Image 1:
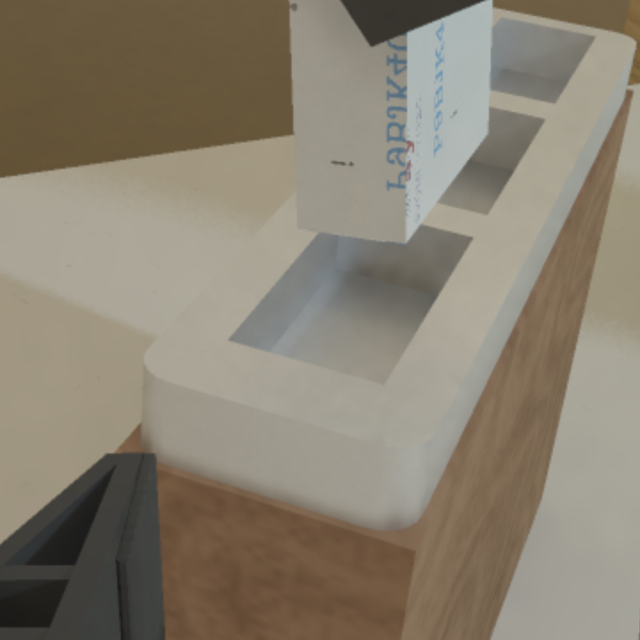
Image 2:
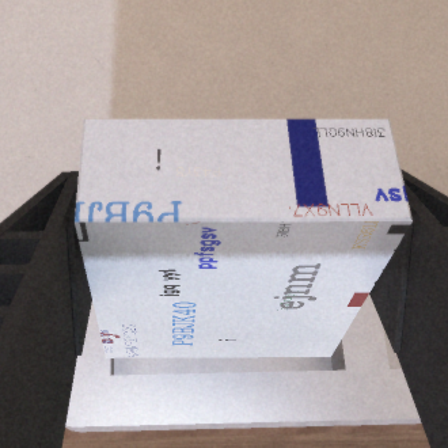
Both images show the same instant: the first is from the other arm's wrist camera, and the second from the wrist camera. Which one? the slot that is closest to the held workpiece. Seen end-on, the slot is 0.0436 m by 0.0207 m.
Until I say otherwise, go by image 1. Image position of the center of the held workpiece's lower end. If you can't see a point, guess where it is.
(399,179)

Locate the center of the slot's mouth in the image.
(360,284)

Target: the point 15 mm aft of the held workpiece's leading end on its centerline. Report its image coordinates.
(400,65)

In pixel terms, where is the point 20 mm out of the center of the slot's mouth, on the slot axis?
(378,150)

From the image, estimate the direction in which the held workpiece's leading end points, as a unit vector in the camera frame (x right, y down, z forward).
[0.03, 0.89, 0.46]

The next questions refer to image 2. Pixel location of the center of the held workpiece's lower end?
(216,316)

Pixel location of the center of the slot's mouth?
(225,315)

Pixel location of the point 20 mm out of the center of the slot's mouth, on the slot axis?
(234,289)

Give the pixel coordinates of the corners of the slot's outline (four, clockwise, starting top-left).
(112,263), (331,259), (345,370), (110,375)

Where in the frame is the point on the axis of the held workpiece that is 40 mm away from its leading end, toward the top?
(234,204)

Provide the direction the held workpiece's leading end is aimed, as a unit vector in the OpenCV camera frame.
[-0.01, 0.60, 0.80]

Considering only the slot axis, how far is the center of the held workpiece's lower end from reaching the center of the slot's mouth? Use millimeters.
18.1 mm

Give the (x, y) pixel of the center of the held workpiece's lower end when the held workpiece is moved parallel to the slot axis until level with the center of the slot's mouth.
(210,337)

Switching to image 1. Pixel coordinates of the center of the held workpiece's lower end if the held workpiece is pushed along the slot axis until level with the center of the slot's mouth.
(382,302)

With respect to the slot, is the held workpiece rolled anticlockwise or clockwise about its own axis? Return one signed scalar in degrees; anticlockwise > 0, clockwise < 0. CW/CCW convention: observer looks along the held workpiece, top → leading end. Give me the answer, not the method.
-1.0

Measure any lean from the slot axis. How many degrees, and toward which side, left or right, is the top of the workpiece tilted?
7.0 degrees, left

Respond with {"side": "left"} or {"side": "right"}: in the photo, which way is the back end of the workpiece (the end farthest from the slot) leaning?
{"side": "left"}

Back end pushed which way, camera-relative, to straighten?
Toward the camera.

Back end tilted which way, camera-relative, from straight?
Away from the camera.

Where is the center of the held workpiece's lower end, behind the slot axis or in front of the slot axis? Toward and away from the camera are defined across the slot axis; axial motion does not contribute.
In front
